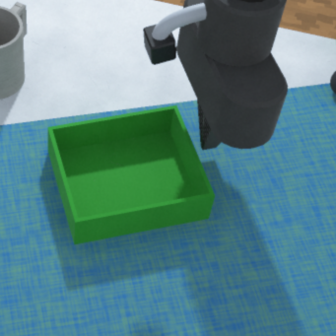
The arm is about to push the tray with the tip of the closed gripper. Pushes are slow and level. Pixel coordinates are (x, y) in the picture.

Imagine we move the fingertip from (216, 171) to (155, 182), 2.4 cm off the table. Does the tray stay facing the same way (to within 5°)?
No

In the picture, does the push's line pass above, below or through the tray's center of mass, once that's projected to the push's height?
Below it

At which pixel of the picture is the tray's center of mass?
(126, 176)
